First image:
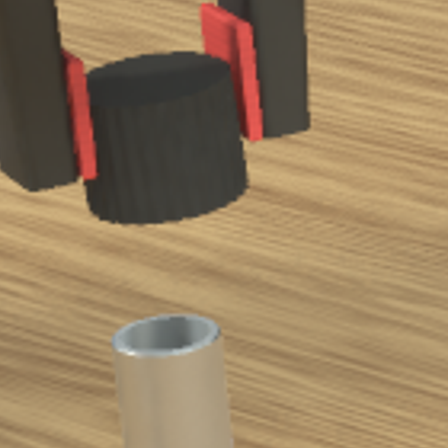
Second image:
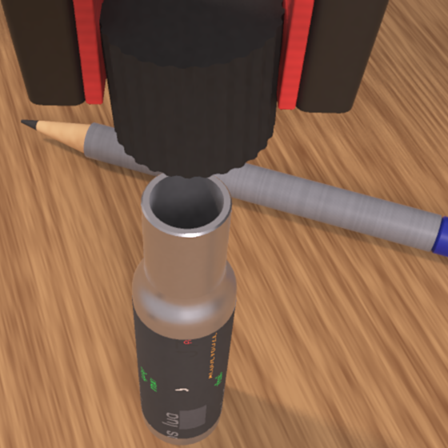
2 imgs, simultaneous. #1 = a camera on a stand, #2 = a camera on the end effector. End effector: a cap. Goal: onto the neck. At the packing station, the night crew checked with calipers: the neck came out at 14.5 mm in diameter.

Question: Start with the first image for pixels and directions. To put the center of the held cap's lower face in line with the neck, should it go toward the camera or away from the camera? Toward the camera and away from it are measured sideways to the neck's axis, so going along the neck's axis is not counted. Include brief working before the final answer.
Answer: The first image: lower end at (168, 195), neck at (165, 334)
The second image: lower end at (194, 120), neck at (186, 200)
Let g be the gap along the axis, d the offset away from the first image's camera, and s the offset to the right in the first image
s ≈ 2.4 mm
In the first image it looks 17.8 mm out along the axis: 0.93 g + 0.36 d = 17.8
In the second image it looks 10.3 mm out along the axis: 0.67 g + 0.7 d - 0.25 s = 10.3
Solving: g = 20.8 mm, d = -4.4 mm
Final answer: Away
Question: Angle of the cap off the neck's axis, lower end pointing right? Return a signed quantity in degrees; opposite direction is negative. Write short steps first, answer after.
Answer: Lower end at (168, 195)
10 mm back along its center line: (156, 122)
If it were straight, that would be at (160, 122)
The difference has a component of 4.1 px left
At about 7.86 px/mm, that's 4.1 / 7.86 = 0.5 mm
Its top leans asin(0.5 / 10) = 3° that way, so its lower end points right
Final answer: 3
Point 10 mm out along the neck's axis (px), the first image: (157, 263)
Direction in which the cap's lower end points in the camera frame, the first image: [0.11, 0.92, 0.38]
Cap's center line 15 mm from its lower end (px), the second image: (191, 16)
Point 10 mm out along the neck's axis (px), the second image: (187, 153)
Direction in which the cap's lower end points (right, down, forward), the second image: [0.03, 0.56, 0.83]
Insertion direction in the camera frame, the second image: [-0.02, 0.55, 0.83]
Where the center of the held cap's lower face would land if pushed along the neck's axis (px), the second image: (191, 224)
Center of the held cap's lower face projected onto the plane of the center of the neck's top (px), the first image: (185, 343)
